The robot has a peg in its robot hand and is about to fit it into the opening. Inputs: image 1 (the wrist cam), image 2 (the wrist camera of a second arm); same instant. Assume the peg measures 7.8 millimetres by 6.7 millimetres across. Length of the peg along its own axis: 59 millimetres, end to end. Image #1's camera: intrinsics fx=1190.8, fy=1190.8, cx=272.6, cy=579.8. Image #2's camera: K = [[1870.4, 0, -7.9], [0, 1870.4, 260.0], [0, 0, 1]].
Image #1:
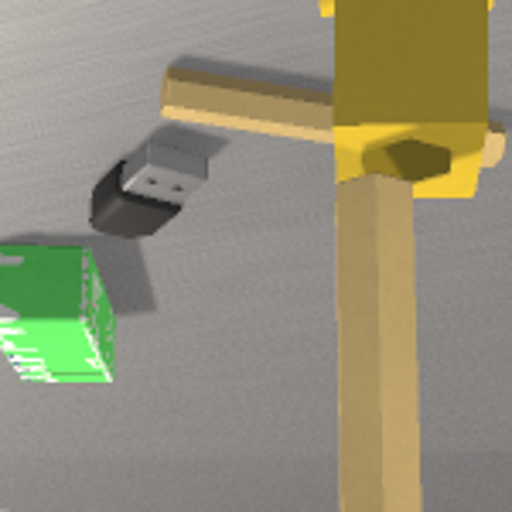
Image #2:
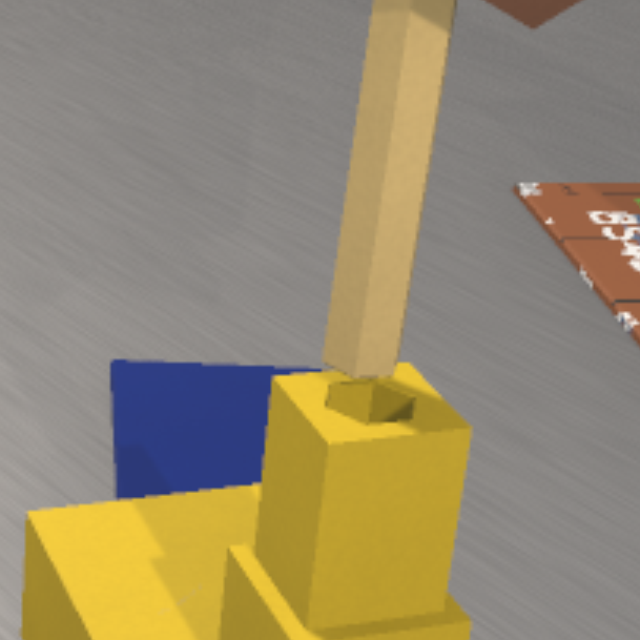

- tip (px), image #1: (372, 190)
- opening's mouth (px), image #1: (407, 163)
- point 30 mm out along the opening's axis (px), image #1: (407, 490)
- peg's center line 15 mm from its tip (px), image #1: (376, 350)
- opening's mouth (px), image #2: (370, 401)
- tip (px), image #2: (360, 361)
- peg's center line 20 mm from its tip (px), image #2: (390, 167)
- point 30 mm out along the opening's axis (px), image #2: (409, 99)
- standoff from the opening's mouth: 3 mm
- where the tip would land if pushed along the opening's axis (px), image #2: (357, 385)
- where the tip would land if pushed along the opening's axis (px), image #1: (373, 163)

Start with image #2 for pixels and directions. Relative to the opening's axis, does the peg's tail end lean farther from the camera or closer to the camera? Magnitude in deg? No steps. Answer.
1.0° closer

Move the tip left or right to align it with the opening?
right

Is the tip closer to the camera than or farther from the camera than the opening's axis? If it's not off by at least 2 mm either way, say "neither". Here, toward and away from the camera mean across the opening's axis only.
farther

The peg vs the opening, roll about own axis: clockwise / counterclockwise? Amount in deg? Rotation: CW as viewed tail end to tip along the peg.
3.8° clockwise

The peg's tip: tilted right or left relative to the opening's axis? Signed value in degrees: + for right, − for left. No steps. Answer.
-1.3

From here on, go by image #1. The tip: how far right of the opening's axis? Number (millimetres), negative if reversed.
-3

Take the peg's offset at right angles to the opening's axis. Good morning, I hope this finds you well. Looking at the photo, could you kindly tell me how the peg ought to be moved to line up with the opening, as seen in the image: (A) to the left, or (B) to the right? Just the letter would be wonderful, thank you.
B
